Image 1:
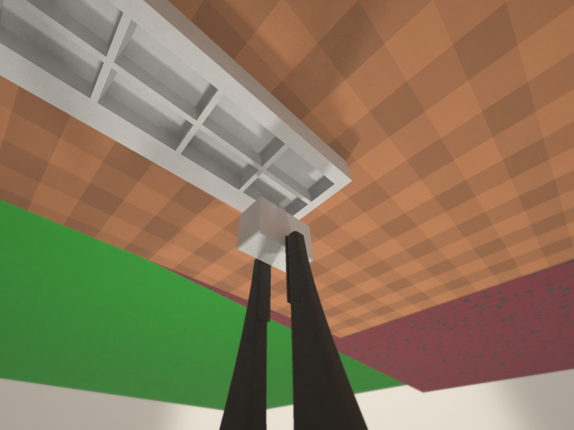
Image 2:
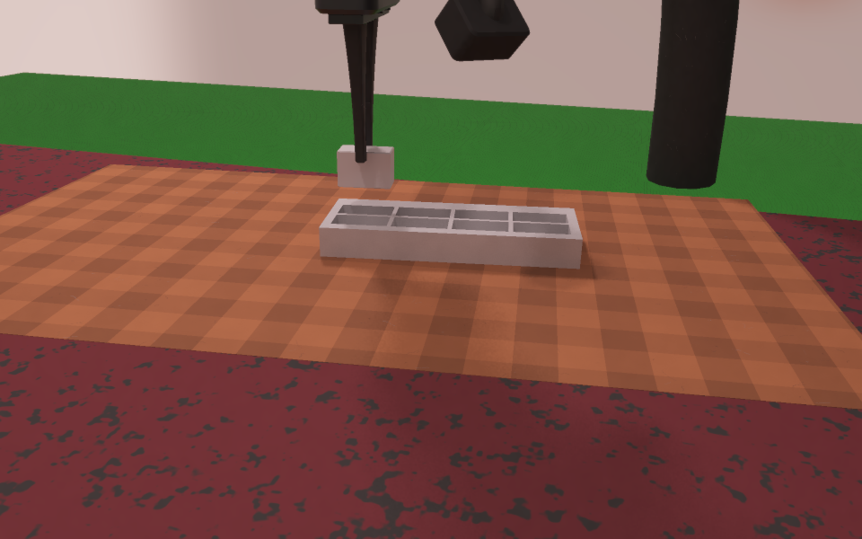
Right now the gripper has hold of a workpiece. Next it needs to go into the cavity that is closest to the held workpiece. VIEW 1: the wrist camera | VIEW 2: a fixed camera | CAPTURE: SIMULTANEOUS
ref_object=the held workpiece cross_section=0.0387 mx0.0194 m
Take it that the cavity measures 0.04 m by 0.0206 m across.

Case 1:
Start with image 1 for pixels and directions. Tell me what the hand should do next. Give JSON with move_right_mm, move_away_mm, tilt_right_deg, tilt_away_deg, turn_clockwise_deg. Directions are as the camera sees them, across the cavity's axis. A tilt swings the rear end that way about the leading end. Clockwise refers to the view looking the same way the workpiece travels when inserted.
{"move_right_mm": 0.2, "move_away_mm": 0.1, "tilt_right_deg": 0, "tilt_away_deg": 0, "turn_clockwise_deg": 0}

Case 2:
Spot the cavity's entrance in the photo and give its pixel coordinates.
[276, 198]

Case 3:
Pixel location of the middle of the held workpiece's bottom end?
[276, 219]

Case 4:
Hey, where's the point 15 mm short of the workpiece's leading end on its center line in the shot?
[276, 238]

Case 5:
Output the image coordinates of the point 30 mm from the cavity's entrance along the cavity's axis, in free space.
[276, 232]

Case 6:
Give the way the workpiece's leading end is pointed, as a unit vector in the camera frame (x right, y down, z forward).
[-0.03, -0.71, 0.70]

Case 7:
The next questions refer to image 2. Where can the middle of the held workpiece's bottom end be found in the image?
[366, 184]

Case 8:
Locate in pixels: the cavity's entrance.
[366, 210]

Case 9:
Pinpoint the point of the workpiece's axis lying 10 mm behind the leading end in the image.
[366, 171]

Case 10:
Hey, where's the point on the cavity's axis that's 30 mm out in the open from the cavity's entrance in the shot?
[365, 171]

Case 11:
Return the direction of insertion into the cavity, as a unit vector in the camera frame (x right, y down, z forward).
[-0.02, 0.92, 0.39]

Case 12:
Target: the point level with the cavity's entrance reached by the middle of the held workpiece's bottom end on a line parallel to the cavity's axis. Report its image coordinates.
[366, 210]

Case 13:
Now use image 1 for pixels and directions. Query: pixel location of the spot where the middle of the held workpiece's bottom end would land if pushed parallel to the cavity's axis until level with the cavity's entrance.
[276, 198]
